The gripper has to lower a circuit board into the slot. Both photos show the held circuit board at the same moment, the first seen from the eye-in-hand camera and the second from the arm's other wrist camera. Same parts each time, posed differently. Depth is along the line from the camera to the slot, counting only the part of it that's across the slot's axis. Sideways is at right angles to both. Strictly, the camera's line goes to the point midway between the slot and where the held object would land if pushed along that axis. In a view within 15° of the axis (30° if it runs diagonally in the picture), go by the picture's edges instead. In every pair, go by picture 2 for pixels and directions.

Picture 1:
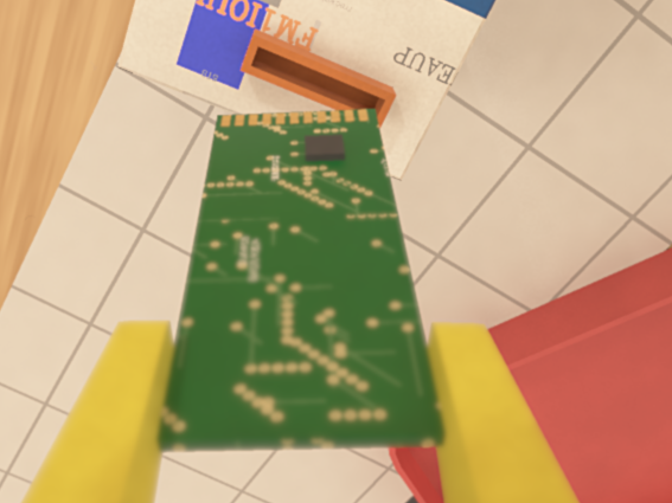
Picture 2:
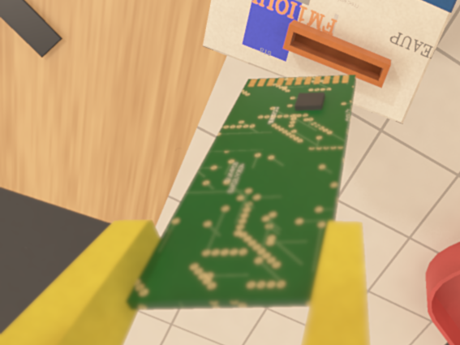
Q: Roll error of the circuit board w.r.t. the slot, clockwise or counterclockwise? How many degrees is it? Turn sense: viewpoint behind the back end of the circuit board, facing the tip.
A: 24 degrees counterclockwise
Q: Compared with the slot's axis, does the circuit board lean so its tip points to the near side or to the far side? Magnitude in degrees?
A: 7 degrees to the near side
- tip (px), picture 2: (302, 79)
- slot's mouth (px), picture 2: (337, 57)

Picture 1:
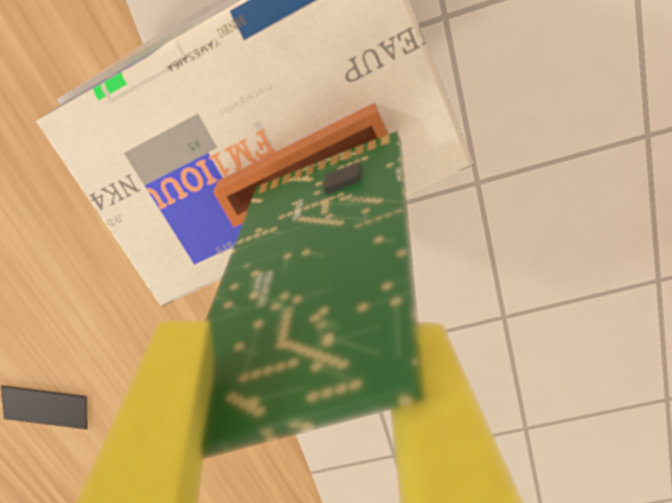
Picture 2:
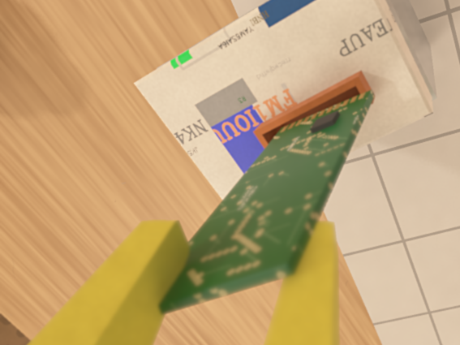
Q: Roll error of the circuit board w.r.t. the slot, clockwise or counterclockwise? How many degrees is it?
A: 3 degrees clockwise
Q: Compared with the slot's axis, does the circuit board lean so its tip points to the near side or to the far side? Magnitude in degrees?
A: 5 degrees to the near side
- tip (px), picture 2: (326, 112)
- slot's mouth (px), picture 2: (311, 118)

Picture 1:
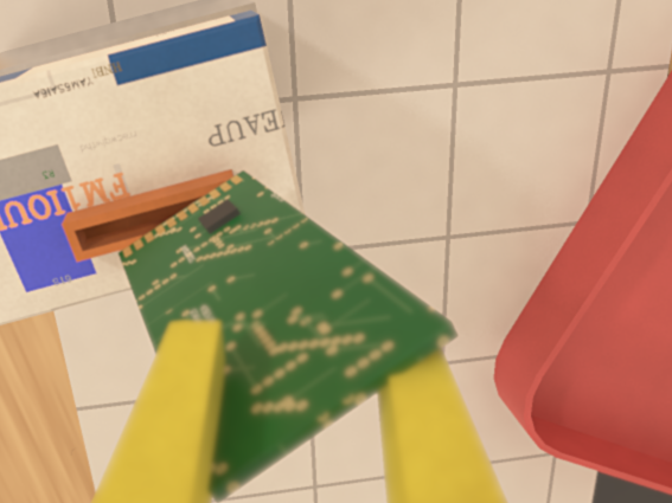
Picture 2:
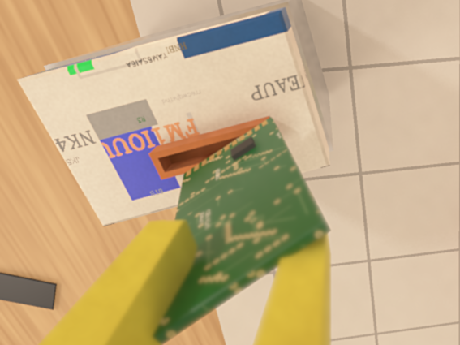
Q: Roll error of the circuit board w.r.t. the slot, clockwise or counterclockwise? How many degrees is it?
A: 16 degrees counterclockwise
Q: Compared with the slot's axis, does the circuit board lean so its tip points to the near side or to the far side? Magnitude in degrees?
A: 8 degrees to the far side
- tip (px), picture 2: (229, 147)
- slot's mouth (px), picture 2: (213, 151)

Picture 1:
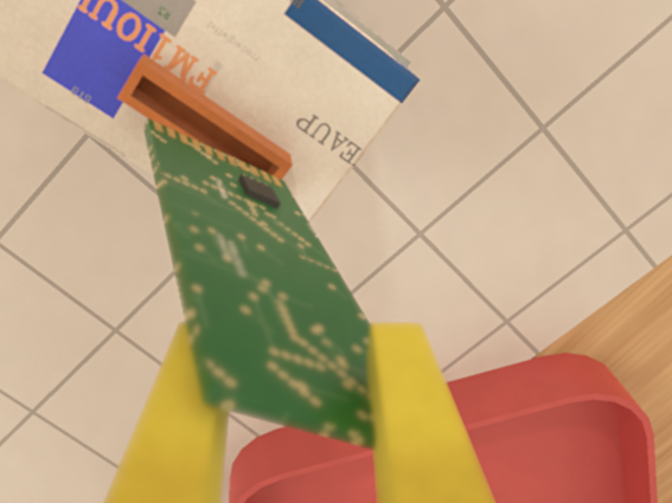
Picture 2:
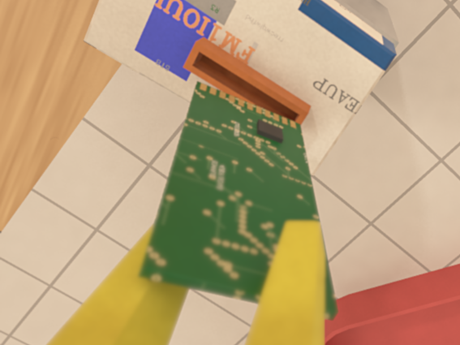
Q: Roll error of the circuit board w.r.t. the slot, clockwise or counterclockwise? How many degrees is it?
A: 6 degrees counterclockwise
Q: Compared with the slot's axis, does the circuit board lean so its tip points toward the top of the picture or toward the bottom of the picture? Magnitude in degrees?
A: 5 degrees up
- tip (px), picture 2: (250, 106)
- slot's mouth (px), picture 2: (247, 90)

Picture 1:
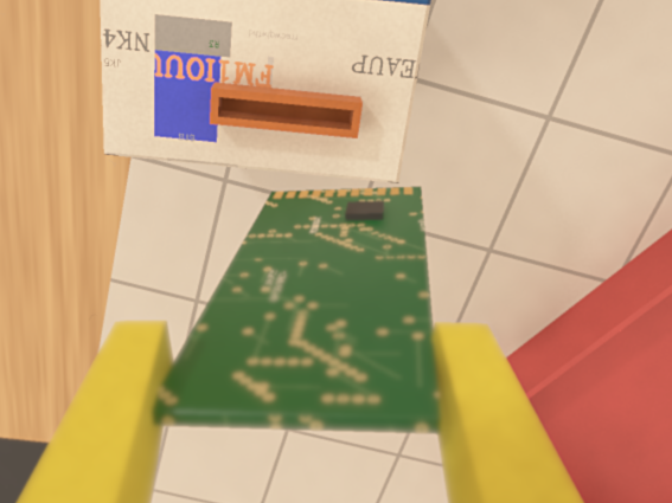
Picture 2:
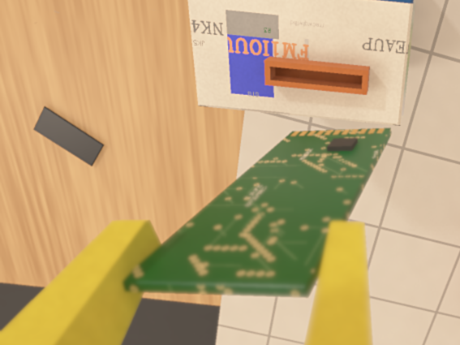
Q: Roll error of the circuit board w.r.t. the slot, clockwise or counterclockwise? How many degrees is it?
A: 10 degrees counterclockwise
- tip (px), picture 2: (341, 132)
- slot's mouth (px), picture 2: (316, 77)
